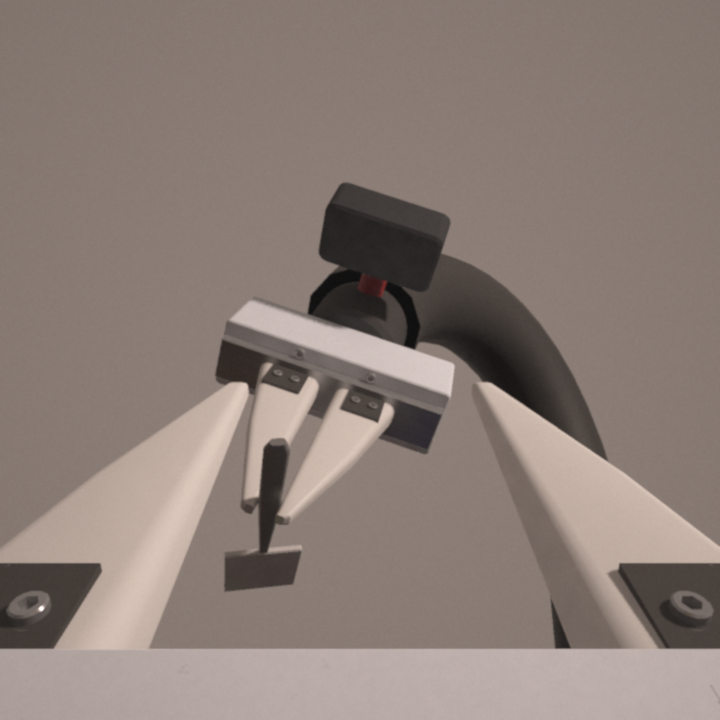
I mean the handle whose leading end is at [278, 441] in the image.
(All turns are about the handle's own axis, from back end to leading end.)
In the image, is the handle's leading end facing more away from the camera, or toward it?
Toward
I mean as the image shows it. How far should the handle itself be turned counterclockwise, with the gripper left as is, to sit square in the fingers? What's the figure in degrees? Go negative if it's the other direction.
-25.9
